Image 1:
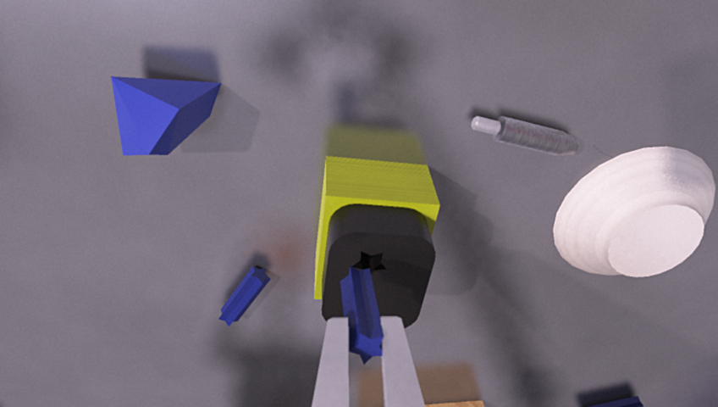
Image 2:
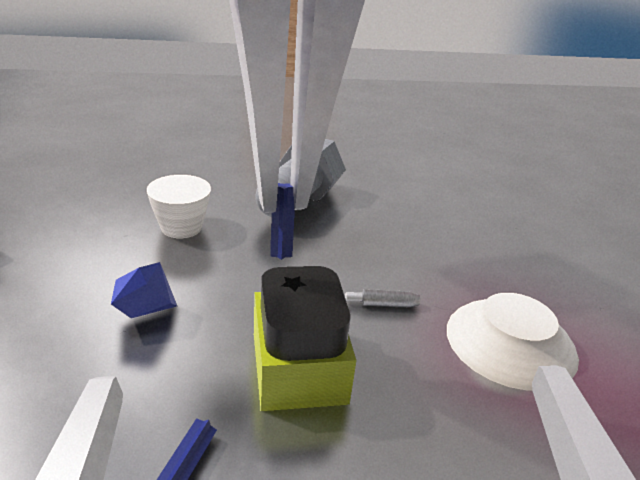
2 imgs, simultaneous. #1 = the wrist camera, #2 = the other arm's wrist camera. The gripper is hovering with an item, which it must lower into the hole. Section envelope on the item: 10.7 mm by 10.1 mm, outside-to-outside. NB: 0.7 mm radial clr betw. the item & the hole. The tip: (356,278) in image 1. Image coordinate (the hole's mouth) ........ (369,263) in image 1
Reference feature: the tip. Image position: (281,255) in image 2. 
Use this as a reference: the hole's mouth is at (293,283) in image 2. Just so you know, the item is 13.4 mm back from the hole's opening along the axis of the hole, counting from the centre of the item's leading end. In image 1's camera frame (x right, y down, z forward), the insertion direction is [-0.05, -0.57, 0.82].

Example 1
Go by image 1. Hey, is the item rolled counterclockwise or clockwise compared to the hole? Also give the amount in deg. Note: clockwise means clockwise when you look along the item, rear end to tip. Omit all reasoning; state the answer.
clockwise, 5°
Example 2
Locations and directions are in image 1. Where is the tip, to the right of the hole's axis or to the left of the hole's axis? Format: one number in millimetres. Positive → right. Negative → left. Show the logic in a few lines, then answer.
Tip at (356,278), hole at (369,263)
Gap along the axis ≈ 13.4 mm
Pushed straight in, it lands at (355,252)
Its miss has a component of 13.7 px left
Scale that way ≈ 2.79 px/mm
Offset = 13.7 / 2.79 = 4.9 mm
Final answer: -4.9
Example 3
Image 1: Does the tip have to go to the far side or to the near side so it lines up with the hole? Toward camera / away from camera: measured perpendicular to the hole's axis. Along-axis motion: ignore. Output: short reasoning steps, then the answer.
Image 1: tip at (356,278), hole at (369,263)
Image 2: tip at (281,255), hole at (293,283)
Let g be the gap along the axis, d the offset away from image 1's camera, and s the offset to the right in image 1
s ≈ -4.9 mm
In image 1 it looks 4.5 mm out along the axis: 0.67 g + 0.74 d + 0.02 s = 4.5
In image 2 it looks 13.0 mm out along the axis: 0.8 g - 0.56 d + 0.21 s = 13.0
Solving: g = 13.4 mm, d = -5.9 mm
Final answer: far side
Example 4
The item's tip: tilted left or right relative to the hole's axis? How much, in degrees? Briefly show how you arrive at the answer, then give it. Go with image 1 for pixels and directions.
Tip at (356,278)
30 mm back along its center line: (366,336)
If it were straight, that would be at (361,352)
The difference has a component of 6.0 px right
At about 3.57 px/mm, that's 6.0 / 3.57 = 1.7 mm
Its rear end leans asin(1.7 / 30) = 3° that way, so its tip points left
Final answer: left, 3°
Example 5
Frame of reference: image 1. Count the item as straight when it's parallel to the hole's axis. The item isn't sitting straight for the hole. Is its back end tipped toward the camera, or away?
Toward
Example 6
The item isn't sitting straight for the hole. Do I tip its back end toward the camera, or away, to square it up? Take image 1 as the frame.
Away
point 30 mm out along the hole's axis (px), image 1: (376,328)
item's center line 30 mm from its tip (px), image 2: (283,195)
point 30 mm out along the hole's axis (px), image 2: (296,231)
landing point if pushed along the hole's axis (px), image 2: (280,277)
